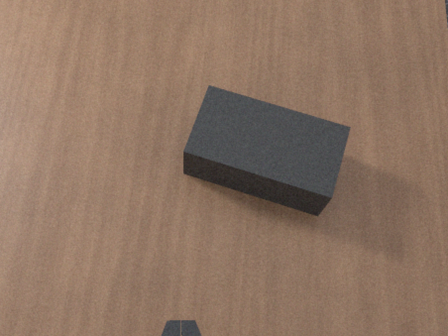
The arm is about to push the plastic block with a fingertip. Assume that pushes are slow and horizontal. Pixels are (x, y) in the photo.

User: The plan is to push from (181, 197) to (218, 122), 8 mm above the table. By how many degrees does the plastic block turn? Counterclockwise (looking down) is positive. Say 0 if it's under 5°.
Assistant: -39

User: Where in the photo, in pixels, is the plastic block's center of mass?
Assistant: (263, 151)
